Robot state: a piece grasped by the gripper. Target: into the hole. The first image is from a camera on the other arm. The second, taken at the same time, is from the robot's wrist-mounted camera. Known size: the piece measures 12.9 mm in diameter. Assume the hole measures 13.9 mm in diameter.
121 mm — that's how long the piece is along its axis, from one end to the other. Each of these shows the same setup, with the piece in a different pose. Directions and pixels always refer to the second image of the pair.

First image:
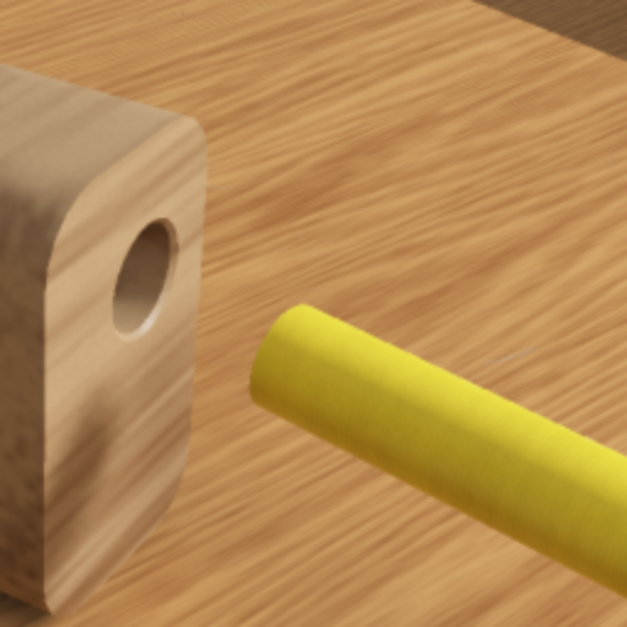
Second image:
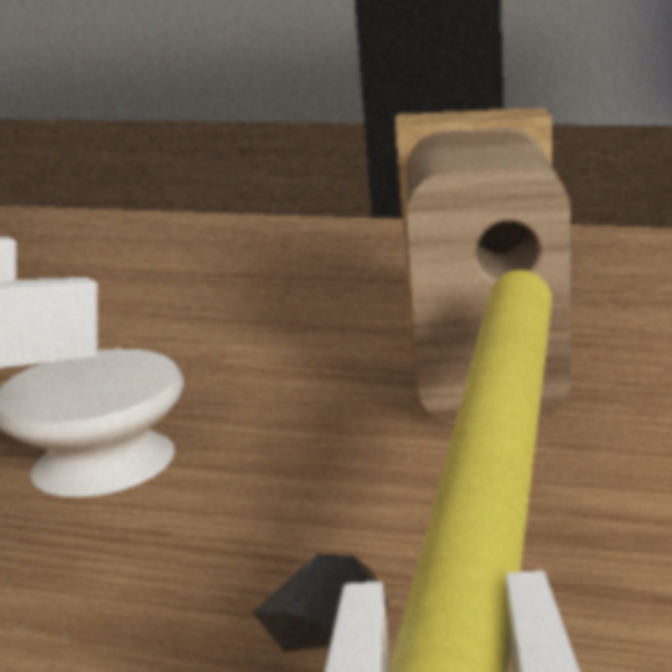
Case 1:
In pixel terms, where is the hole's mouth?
(507, 252)

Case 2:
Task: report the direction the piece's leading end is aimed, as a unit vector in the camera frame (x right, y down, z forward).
[0.11, -0.42, 0.90]

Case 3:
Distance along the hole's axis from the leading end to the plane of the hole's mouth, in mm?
18.1 mm

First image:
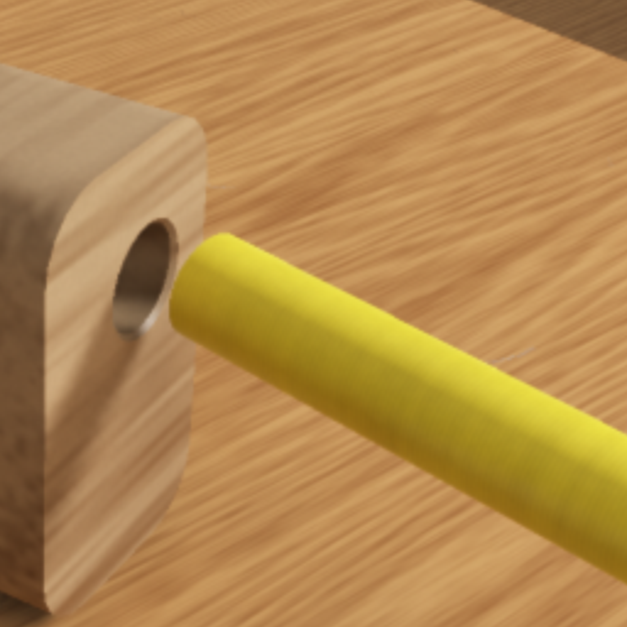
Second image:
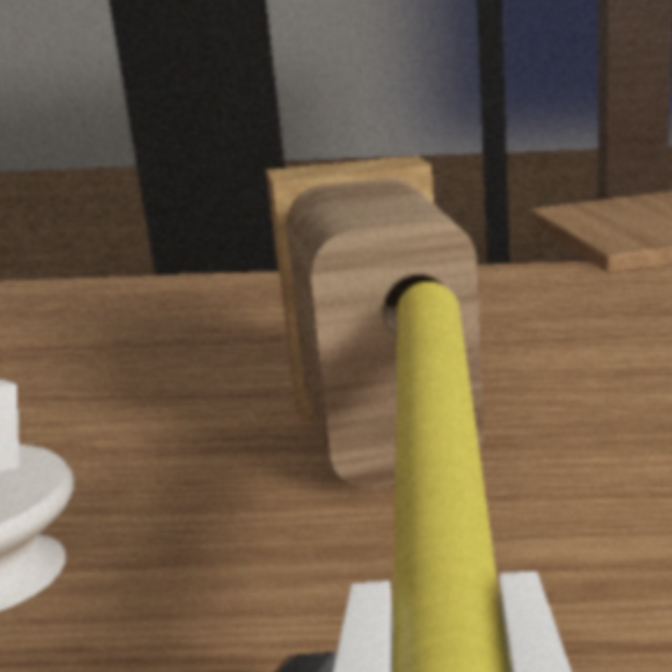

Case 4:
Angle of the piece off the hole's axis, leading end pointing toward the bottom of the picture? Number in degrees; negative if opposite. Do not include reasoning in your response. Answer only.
-2

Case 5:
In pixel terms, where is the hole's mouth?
(416, 307)

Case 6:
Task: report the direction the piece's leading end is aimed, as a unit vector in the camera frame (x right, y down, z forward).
[-0.06, -0.40, 0.91]

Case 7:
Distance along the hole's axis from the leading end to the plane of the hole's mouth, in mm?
7.6 mm

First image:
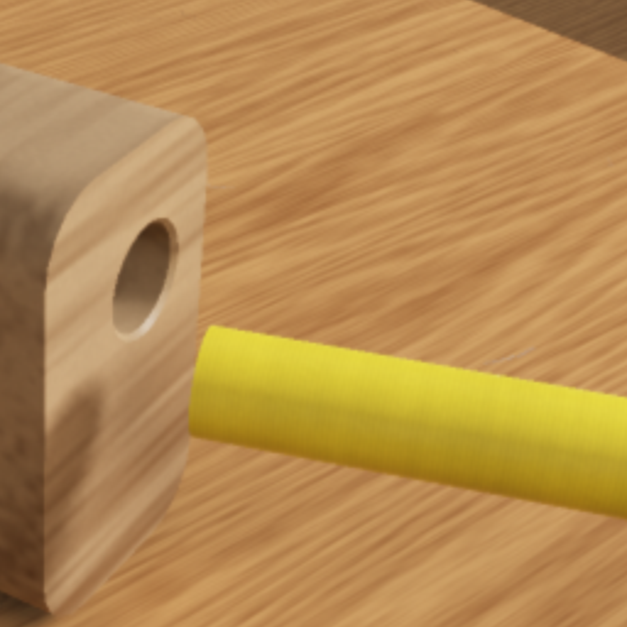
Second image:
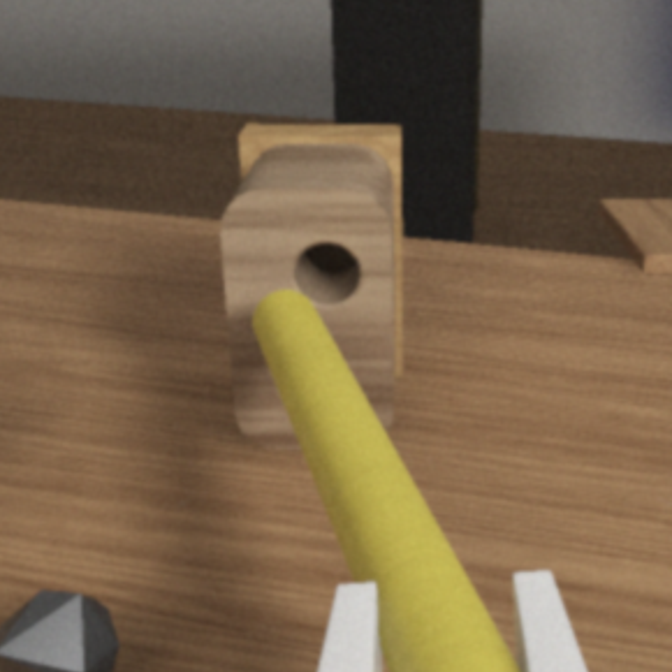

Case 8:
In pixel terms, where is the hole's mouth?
(326, 275)

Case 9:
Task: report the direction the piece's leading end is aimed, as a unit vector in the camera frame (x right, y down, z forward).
[-0.32, -0.38, 0.87]

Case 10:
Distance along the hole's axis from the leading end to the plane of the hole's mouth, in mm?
12.3 mm

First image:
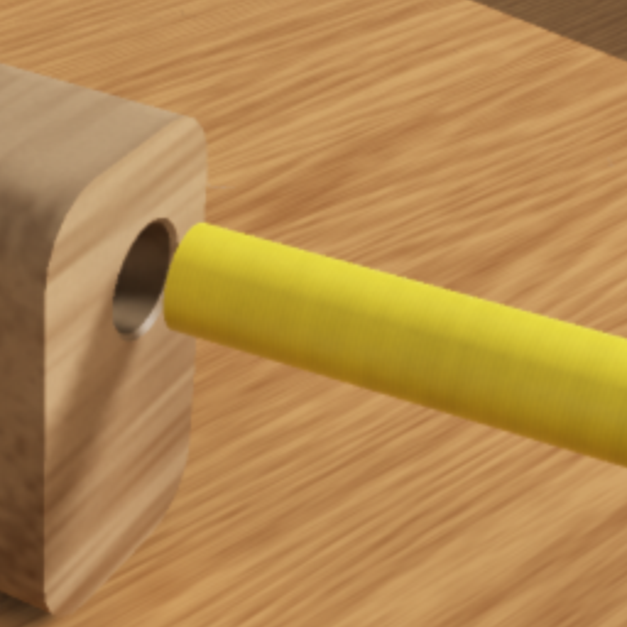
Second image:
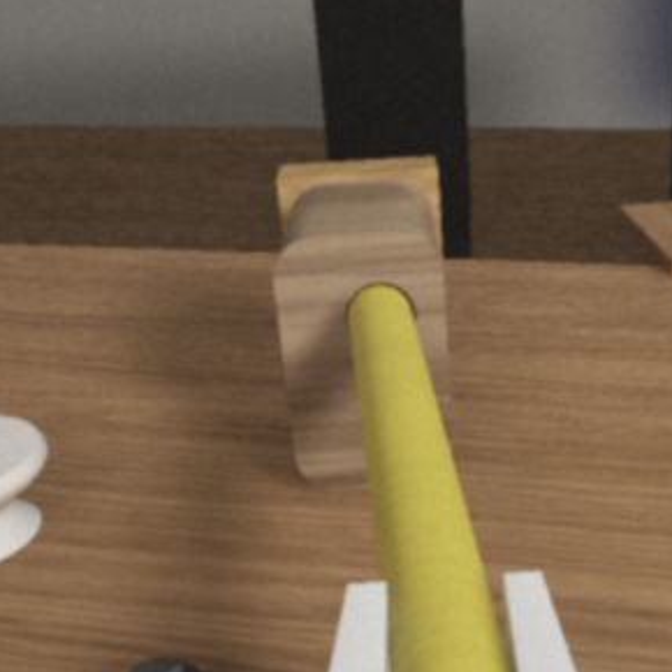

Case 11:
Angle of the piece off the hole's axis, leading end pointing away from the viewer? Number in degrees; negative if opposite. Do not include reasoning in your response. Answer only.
0

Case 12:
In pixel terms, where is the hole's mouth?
(380, 316)

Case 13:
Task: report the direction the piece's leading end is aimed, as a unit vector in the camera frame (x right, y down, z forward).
[-0.15, -0.39, 0.91]

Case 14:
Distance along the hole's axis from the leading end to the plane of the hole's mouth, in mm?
5.6 mm

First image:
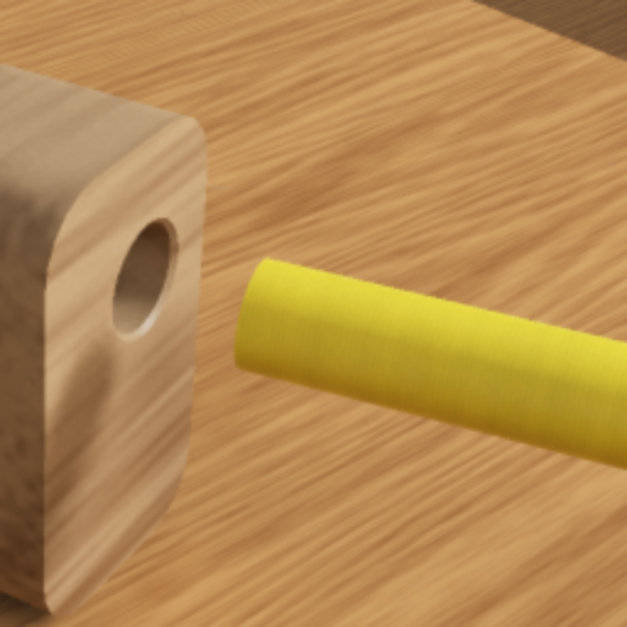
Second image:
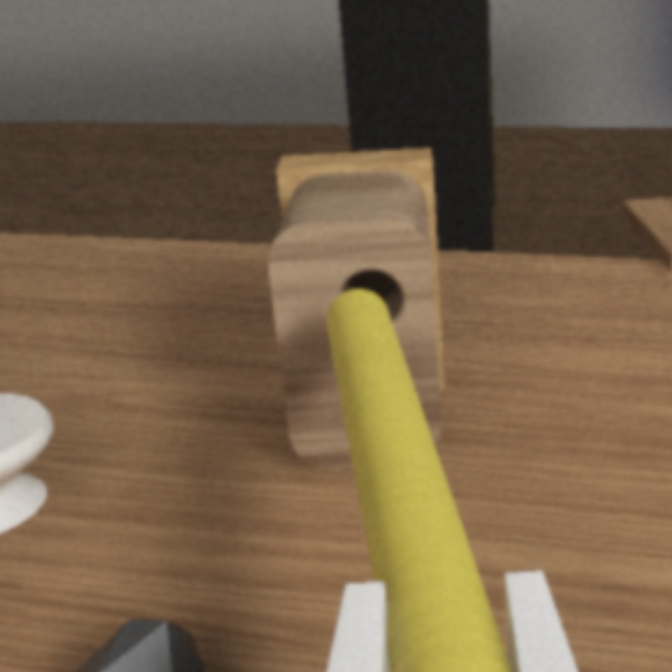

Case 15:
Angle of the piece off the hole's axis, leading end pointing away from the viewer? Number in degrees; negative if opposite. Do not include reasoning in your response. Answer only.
+2

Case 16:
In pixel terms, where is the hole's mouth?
(371, 300)

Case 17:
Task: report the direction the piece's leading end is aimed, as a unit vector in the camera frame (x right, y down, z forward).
[-0.19, -0.39, 0.90]

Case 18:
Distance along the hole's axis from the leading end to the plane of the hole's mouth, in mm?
15.4 mm

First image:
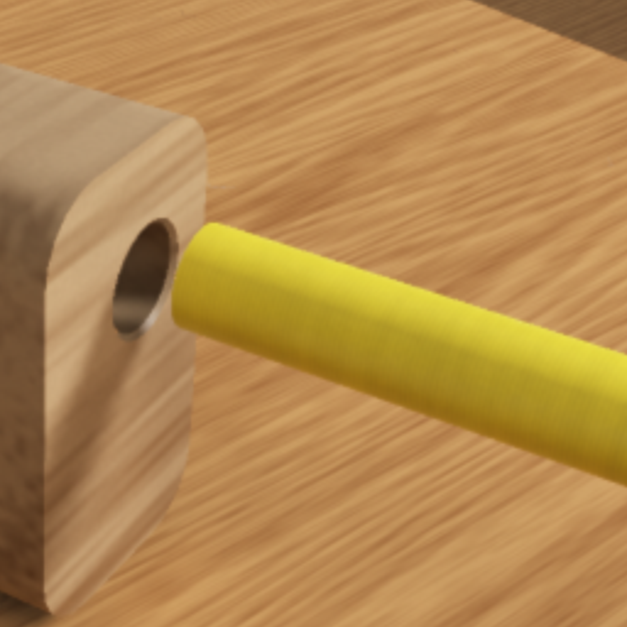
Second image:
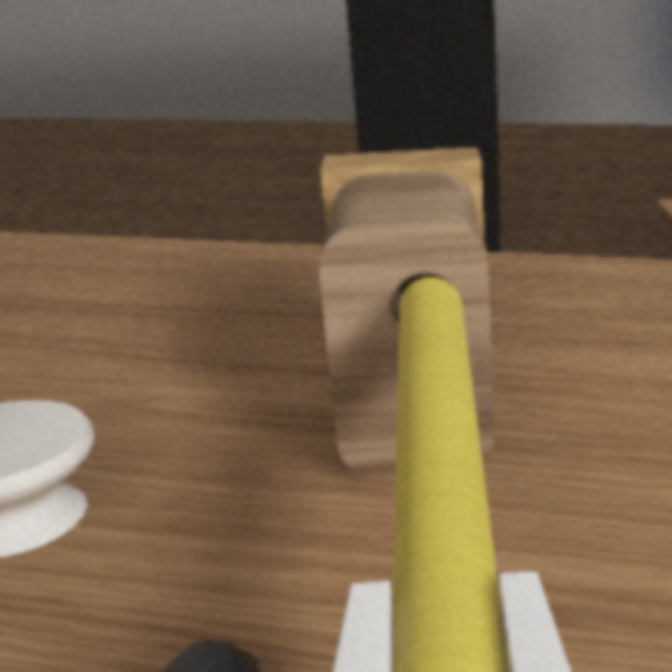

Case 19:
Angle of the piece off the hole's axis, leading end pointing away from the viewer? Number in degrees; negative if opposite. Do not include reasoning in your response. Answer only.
0

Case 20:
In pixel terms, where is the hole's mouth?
(424, 306)

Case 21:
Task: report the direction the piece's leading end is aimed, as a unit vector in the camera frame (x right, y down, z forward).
[-0.05, -0.41, 0.91]

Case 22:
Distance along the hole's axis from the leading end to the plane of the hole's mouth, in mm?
6.3 mm
